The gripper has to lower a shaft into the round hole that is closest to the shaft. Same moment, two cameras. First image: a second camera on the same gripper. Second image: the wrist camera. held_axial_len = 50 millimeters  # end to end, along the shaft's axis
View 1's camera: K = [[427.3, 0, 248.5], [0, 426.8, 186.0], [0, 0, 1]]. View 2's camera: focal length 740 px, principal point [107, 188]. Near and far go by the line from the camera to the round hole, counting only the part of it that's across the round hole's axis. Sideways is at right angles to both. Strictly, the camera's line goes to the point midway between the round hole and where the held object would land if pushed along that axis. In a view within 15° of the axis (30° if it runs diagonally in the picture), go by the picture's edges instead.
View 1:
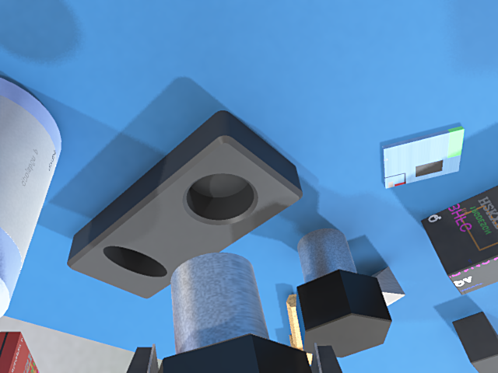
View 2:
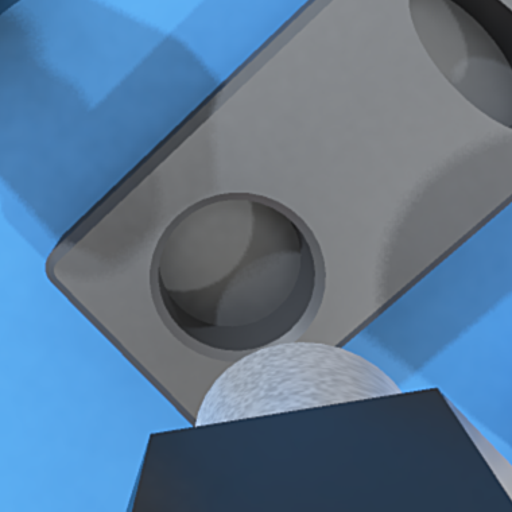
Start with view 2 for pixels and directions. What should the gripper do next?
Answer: Tilt the shaft's rear end 5.1° to the right, pivoting on its tip. Move the shaft 10 mm nearer to the camera. Then push it straight in.
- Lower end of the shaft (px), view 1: [212, 277]
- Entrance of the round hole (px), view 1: [220, 200]
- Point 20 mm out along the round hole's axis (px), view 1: [223, 242]
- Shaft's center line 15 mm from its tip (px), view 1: [219, 323]
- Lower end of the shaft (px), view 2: [305, 448]
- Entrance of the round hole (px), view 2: [236, 278]
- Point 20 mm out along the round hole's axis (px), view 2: [251, 316]
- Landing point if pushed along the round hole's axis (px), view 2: [259, 331]
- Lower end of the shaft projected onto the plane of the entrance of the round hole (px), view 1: [209, 184]
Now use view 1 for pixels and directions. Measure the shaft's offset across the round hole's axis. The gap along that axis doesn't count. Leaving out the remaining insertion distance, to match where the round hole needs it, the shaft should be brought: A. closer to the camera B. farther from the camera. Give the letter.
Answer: B
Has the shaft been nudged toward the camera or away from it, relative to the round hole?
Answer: Toward it
